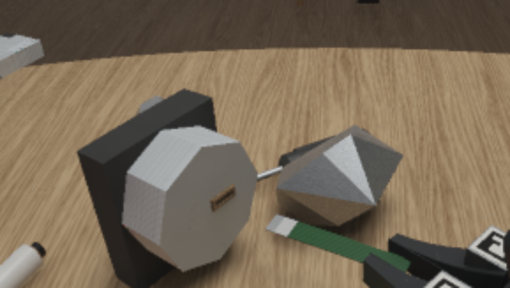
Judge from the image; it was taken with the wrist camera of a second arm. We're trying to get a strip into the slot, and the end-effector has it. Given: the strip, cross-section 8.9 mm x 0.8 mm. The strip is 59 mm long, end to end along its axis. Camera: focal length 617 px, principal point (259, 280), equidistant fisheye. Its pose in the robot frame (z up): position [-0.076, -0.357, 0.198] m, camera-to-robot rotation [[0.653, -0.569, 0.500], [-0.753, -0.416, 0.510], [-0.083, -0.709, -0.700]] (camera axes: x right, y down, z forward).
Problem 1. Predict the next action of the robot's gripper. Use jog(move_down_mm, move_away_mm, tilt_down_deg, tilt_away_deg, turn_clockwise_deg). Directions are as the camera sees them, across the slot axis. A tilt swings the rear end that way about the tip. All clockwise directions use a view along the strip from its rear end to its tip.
jog(-0.7, -3.1, 6, -6, 7)
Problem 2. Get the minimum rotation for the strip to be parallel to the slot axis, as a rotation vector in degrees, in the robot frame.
[0, 0, -9]
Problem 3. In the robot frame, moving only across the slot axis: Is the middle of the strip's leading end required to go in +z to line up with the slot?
yes
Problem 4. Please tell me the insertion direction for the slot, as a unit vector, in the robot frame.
[0.00, 1.00, 0.00]
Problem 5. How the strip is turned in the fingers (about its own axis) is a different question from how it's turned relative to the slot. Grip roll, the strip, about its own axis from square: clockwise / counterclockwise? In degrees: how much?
Can't tell exactly from this view: somewhere between 14° clockwise and 19° counterclockwise. A closer look or another angle would help.
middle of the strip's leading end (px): (271, 222)
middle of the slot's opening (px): (224, 198)
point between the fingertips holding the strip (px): (378, 255)
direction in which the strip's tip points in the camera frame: [-0.84, -0.33, 0.43]
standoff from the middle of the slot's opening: 2.4 cm
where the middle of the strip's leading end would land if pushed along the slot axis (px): (228, 201)
